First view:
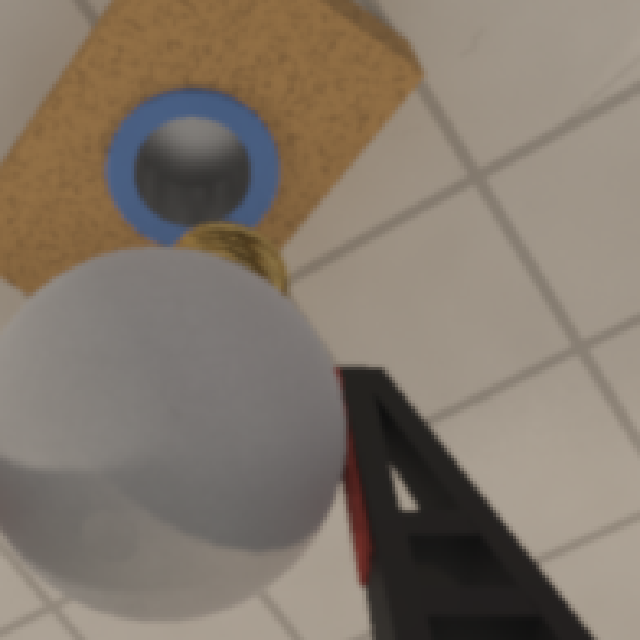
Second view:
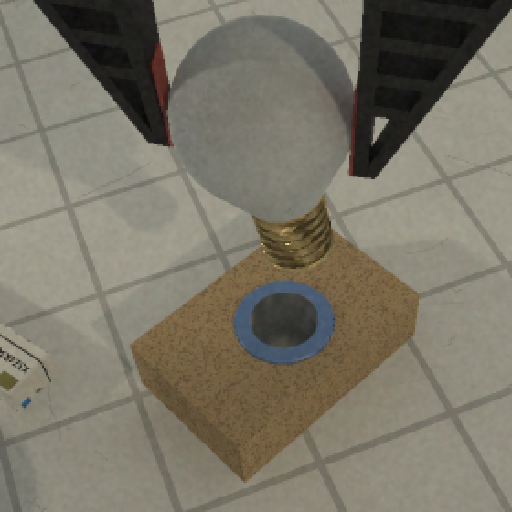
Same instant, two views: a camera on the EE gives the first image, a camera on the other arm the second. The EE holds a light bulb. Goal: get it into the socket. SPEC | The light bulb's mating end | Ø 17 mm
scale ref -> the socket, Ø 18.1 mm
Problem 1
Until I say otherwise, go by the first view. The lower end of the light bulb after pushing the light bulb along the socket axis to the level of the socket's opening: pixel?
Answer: (227, 185)

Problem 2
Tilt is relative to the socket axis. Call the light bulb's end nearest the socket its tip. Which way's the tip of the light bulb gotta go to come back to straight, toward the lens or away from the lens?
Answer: Toward

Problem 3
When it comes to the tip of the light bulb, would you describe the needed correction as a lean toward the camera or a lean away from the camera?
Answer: Toward

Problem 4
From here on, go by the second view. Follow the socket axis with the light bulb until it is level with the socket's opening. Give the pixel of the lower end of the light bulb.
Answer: (302, 328)

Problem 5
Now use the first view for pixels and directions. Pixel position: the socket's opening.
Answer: (192, 173)

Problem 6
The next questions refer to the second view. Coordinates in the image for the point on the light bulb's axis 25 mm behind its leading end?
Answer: (277, 166)

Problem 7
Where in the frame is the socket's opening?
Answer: (284, 319)

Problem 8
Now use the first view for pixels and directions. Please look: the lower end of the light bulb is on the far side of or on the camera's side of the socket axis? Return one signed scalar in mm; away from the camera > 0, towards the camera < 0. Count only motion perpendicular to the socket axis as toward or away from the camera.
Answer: 2

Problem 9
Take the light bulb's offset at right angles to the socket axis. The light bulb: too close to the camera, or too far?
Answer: Too far

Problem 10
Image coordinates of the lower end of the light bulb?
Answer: (227, 279)

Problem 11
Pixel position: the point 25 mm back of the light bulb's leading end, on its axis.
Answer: (186, 367)

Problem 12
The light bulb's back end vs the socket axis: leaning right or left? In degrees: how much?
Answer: 10.3 degrees left

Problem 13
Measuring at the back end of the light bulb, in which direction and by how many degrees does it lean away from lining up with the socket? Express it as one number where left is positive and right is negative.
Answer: +10.3°

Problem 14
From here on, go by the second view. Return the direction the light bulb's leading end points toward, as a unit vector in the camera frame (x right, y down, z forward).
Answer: [0.21, 0.61, 0.77]

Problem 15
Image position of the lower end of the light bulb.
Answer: (299, 247)

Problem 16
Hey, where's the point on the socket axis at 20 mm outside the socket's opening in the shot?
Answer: (280, 272)

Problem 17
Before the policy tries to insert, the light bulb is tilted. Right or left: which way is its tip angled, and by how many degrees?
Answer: Right, 9.4 degrees

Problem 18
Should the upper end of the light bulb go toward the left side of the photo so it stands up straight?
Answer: No
